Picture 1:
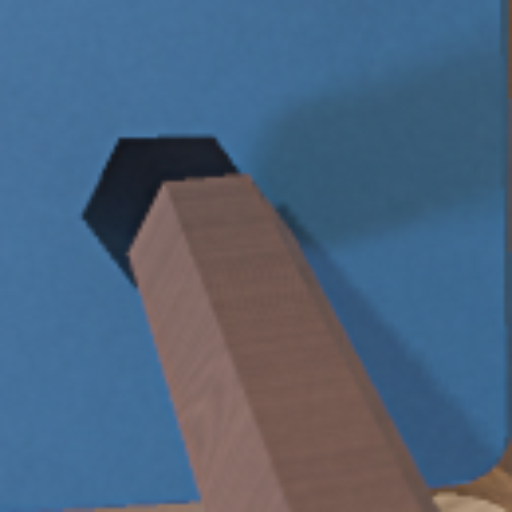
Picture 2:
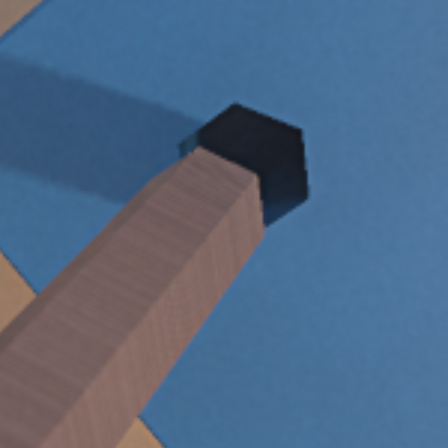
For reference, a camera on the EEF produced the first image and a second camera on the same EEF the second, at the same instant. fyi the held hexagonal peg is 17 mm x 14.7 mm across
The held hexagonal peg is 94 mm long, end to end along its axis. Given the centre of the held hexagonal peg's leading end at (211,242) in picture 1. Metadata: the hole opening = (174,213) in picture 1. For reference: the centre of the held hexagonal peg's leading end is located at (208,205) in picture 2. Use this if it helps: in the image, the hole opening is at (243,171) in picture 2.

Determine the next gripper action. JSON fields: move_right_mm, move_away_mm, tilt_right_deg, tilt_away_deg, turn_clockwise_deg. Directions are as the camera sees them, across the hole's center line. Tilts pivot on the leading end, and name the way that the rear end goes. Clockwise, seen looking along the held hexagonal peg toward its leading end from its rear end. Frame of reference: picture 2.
{"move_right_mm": 3.3, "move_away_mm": -3.1, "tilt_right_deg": 11, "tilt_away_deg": -7, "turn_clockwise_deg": 0}
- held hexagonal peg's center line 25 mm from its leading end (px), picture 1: (253,343)
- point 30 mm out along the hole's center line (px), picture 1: (146,311)
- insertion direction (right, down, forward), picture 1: [-0.15, -0.38, 0.91]
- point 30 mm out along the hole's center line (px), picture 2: (225,243)
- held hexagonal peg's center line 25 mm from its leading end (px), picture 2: (144,281)
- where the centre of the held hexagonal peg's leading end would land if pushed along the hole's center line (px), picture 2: (214,186)
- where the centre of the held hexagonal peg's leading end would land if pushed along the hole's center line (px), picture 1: (216,216)
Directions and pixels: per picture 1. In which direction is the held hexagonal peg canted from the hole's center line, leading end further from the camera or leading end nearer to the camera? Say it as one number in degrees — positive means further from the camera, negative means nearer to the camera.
-1
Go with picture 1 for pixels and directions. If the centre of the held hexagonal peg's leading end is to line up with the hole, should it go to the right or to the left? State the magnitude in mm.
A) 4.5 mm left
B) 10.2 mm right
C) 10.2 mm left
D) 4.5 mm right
A
